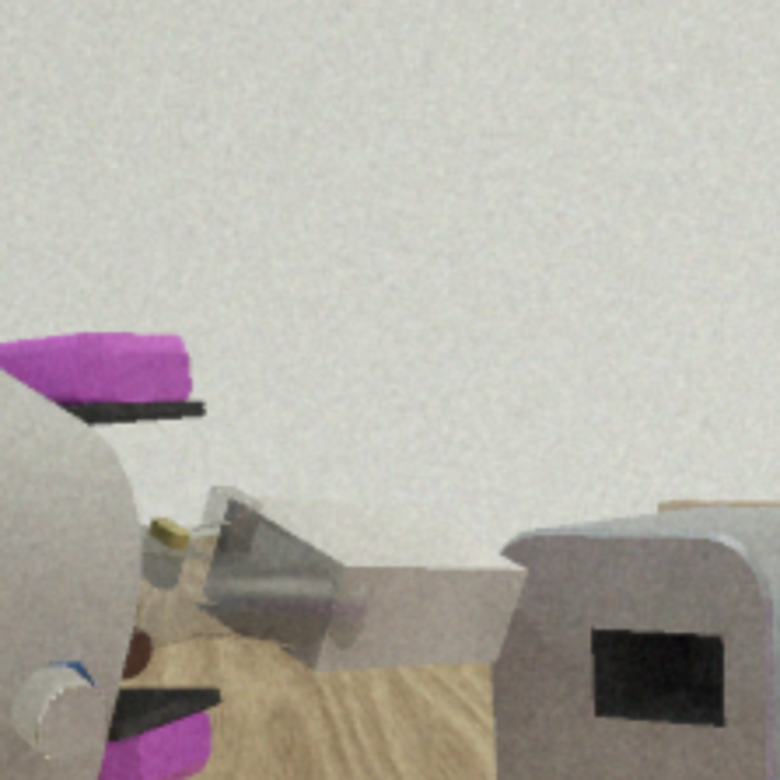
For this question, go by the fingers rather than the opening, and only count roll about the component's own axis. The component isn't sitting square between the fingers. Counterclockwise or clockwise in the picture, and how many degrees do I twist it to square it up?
Counterclockwise, 22°
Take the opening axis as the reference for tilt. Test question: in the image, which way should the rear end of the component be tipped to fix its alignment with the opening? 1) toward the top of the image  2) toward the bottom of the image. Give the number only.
2
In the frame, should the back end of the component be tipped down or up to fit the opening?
down
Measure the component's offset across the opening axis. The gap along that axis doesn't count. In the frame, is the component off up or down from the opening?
up
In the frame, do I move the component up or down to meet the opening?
down
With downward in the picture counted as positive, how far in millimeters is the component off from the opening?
-14 mm
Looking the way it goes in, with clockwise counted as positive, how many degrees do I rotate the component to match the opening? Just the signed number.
-22
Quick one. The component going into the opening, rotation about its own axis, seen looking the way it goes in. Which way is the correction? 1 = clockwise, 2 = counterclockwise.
2
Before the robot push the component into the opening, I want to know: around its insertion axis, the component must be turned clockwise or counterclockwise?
Counterclockwise
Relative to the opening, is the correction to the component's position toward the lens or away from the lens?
Toward the lens
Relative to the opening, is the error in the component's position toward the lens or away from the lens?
Away from the lens
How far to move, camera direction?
6 mm toward the camera.
